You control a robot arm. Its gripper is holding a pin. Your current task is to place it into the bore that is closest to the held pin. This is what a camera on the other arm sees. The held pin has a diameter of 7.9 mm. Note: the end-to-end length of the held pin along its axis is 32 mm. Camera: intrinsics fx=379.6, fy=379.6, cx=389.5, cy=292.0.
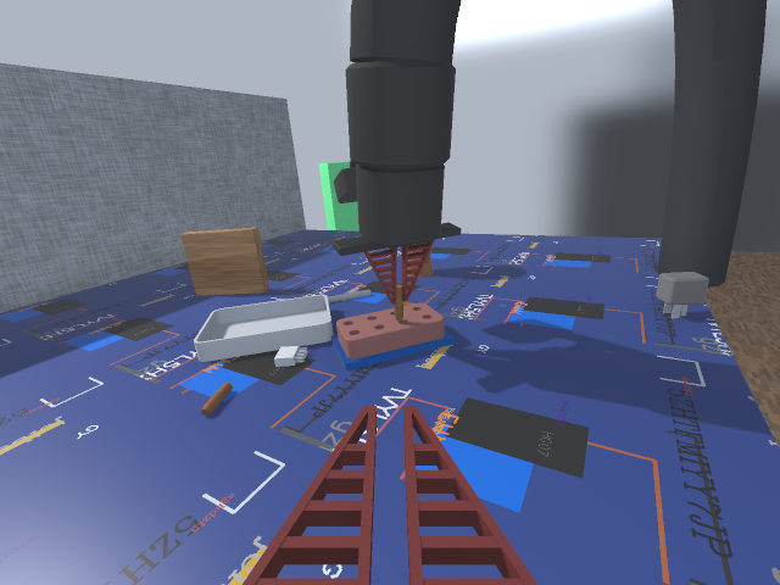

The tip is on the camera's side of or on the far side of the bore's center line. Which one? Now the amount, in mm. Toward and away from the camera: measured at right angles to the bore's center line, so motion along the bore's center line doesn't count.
Unclear from this view: somewhere between 4 mm to the camera's side and 8 mm to the far side. I'd look again from closer, or from another side.
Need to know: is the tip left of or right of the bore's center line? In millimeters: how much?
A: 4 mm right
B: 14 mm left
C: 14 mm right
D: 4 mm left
D
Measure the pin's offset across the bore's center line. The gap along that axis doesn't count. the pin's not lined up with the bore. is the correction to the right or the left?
to the right
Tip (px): (399, 320)
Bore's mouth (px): (404, 321)
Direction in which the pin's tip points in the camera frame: [0.05, 0.93, 0.35]
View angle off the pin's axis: 65.2°
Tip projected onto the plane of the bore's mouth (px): (399, 323)
